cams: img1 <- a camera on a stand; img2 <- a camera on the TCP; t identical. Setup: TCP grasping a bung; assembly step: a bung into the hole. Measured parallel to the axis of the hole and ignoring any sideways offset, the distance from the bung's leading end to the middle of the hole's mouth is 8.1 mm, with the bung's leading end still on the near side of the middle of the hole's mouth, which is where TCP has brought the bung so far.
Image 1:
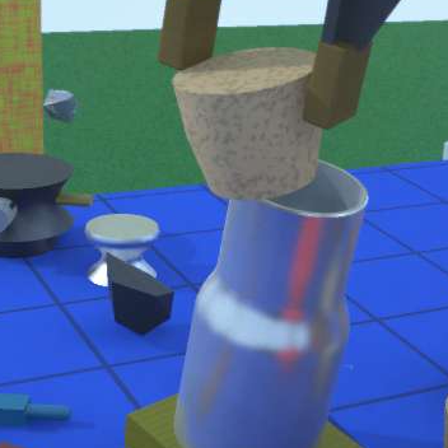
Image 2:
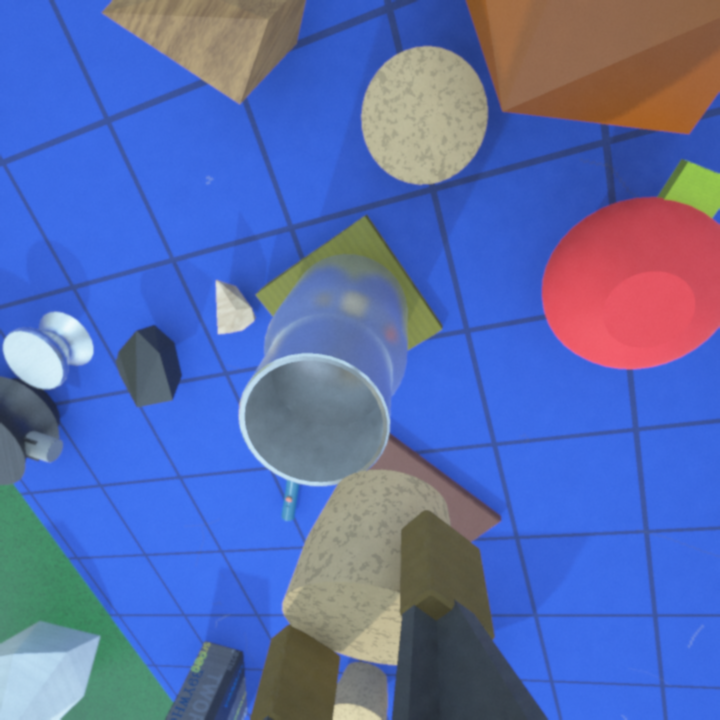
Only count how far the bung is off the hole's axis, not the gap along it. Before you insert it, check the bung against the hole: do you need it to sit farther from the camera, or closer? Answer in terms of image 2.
Closer
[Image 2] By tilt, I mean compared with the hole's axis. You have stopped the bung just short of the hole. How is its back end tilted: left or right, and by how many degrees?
Left, 4°
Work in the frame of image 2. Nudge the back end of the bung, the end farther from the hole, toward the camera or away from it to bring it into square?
Toward the camera
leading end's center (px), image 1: (262, 178)
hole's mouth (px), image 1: (302, 182)
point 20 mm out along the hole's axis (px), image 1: (319, 104)
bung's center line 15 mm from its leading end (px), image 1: (252, 112)
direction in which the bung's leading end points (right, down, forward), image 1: [0.13, 0.89, 0.43]
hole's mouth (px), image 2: (313, 424)
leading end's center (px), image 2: (389, 505)
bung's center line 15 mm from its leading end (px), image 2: (378, 575)
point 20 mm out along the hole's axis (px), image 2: (294, 482)
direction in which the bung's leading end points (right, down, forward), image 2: [0.18, -0.65, 0.74]
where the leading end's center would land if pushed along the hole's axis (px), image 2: (391, 481)
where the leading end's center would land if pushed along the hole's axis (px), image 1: (256, 211)
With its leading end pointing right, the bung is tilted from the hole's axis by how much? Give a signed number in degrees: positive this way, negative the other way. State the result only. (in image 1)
19
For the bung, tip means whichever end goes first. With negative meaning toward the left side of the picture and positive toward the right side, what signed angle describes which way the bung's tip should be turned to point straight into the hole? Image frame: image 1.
-19°
